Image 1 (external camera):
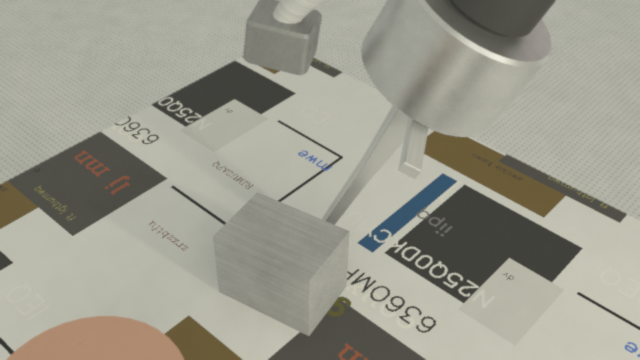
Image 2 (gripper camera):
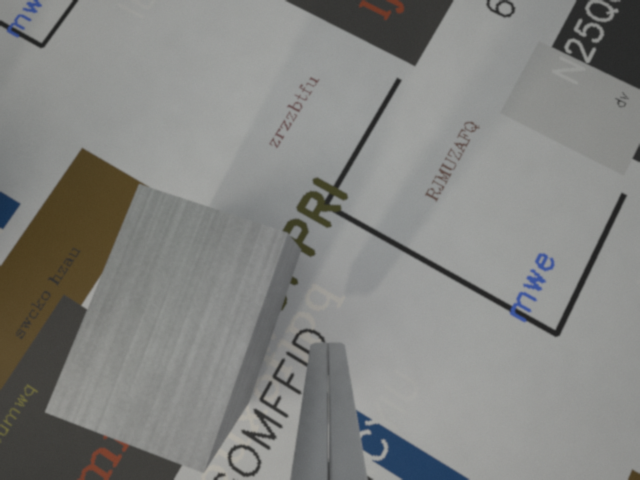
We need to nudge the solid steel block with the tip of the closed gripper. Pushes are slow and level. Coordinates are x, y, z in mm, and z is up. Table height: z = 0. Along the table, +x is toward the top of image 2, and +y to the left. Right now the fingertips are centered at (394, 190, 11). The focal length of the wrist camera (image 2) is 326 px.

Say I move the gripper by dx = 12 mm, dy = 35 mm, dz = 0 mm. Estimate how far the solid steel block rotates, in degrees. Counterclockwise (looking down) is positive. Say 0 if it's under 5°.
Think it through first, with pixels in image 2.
The push goes from (327, 348) to (228, 313).
In image 2, it goes mostly left.
The center of mass is at (203, 311). Projected to the push's height, it's at (215, 308).
The push's line passes through the center of mass.
Pushing left, through the center of mass, slides it with almost no turn.
Answer: 0
